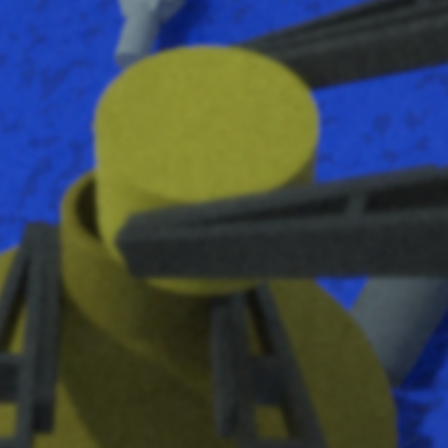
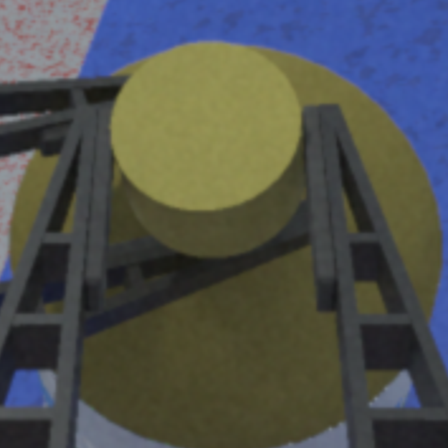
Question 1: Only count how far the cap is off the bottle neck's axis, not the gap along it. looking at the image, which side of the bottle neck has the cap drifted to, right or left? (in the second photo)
left
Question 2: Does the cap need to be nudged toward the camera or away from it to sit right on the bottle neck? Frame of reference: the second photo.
Away from it
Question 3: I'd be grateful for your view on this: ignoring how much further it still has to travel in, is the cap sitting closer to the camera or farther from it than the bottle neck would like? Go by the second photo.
closer
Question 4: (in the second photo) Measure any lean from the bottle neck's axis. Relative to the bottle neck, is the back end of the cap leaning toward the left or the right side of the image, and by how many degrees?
Toward the left side, 5 degrees
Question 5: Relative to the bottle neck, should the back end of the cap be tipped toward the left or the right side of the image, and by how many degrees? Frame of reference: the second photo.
Toward the right side, 5 degrees
